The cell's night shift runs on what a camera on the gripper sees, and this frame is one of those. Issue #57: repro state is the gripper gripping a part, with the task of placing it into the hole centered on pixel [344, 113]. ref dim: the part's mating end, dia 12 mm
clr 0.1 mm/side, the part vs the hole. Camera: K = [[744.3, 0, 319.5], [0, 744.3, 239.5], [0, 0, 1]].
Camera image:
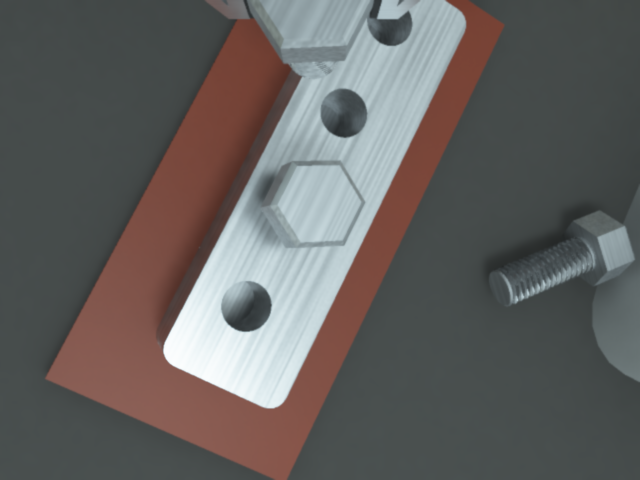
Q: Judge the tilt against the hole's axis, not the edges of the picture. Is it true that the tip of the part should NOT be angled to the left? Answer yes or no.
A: no

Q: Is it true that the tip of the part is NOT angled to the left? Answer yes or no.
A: yes

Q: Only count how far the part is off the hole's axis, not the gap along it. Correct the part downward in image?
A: Yes

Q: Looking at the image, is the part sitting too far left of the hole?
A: Yes
